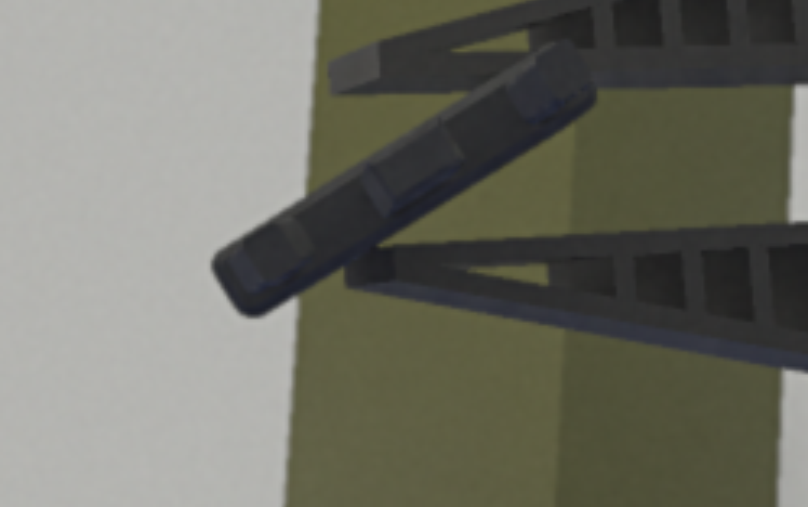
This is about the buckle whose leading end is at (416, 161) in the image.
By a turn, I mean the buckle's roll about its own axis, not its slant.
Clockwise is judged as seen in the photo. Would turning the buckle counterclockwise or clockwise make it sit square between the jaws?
Clockwise
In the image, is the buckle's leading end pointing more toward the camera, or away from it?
Toward
